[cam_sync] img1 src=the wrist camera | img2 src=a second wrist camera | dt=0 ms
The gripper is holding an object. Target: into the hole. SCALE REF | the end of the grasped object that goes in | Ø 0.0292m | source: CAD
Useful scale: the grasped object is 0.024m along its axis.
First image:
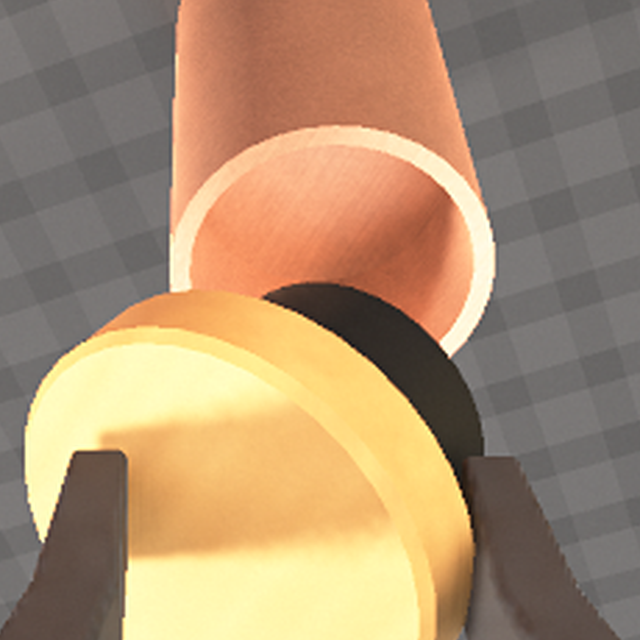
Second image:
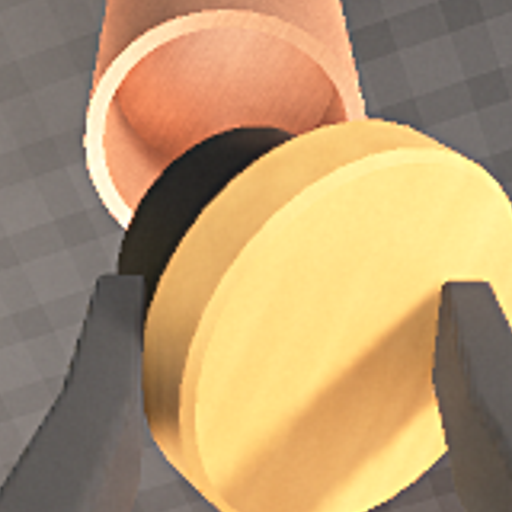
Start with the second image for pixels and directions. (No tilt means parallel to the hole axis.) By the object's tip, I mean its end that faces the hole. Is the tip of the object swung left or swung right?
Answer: It's swung left.
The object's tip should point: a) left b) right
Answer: b
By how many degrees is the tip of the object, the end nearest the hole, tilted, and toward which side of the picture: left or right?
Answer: 33° to the left
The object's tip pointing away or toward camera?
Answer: toward
